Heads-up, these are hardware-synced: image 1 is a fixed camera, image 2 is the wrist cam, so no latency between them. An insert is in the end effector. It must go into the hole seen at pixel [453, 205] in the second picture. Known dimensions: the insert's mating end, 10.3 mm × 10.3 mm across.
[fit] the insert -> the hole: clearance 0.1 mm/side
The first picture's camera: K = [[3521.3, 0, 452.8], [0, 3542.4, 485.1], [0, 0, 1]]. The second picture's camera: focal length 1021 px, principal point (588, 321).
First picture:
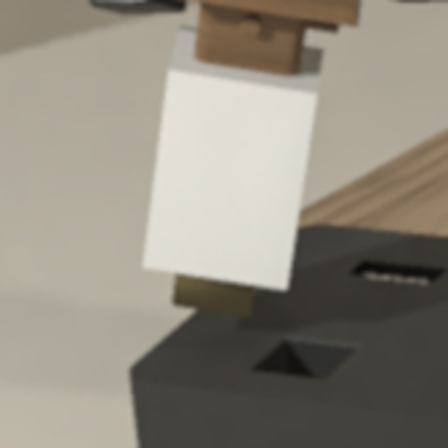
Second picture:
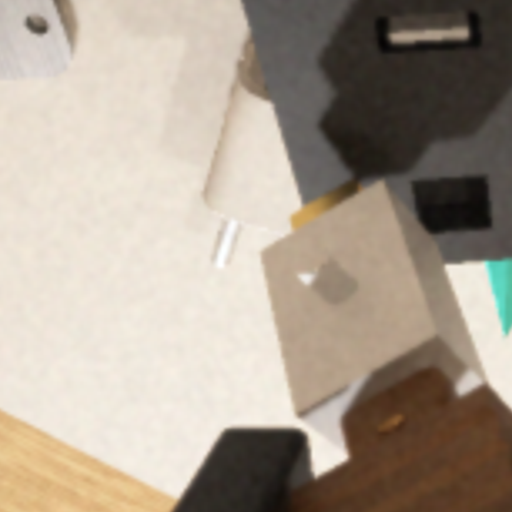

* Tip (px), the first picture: (213, 294)
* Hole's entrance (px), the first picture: (304, 357)
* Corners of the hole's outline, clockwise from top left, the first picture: (250, 369), (286, 337), (358, 345), (324, 378)
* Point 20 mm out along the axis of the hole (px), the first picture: (291, 213)
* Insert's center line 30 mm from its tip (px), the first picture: (243, 86)
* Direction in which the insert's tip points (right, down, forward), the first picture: [-0.16, 0.85, 0.50]
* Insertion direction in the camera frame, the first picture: [0.07, 0.90, 0.44]
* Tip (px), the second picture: (341, 217)
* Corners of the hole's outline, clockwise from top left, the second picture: (411, 181), (486, 175), (492, 228), (421, 234)
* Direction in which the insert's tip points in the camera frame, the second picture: [-0.34, -0.71, 0.62]
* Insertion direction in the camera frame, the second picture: [-0.11, -0.77, 0.63]
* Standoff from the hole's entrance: 5 mm
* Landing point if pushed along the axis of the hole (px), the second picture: (343, 190)
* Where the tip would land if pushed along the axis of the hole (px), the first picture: (217, 332)

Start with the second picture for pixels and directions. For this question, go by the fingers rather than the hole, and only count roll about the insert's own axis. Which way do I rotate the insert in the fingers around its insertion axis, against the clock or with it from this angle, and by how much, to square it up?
With the clock, 22°

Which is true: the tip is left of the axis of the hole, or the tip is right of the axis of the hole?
Left

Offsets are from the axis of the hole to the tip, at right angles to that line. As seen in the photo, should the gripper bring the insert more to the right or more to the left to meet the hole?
It should bring it more to the right.

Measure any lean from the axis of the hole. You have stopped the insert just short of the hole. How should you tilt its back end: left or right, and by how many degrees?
Left, 13°

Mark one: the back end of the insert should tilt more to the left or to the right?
left

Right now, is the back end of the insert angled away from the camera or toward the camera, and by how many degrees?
Toward the camera, 3 degrees

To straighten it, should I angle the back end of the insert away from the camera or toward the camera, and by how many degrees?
Away from the camera, 3 degrees

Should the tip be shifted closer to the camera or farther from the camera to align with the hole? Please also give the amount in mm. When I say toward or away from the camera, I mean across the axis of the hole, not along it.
Farther, 2 mm

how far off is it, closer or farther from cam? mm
closer, 2 mm

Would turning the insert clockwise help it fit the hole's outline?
Yes.

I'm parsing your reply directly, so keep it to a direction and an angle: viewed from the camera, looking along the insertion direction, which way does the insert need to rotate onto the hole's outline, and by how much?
clockwise 22°

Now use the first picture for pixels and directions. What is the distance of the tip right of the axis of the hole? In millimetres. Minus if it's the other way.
-11

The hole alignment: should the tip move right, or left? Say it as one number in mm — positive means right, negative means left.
11
